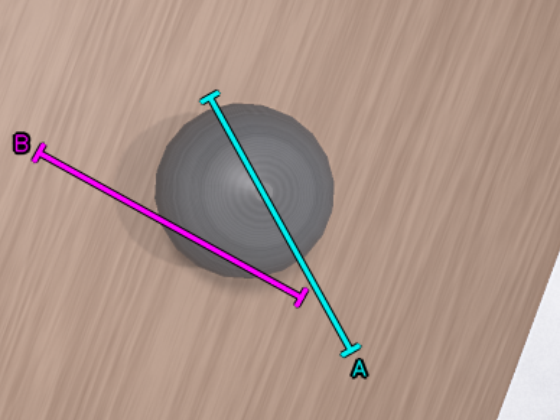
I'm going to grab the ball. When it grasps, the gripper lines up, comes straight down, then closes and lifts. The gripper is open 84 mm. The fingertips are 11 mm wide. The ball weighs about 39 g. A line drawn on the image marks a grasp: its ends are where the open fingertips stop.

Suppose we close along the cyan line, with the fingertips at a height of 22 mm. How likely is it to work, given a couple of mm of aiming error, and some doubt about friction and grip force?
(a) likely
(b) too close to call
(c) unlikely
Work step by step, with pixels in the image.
Open fingertips: (209, 97) and (350, 350)
Way in: clear.
The fingers overlap it by 27 mm from their tips.
Width at the pads: 49 mm
Once gripped, the pads press on it head-on.
Weight: about 39 g
Center of mass: (241, 190), 6 mm horizontally from the middle of where it's gripped
The pads can hold that.
Answer: a
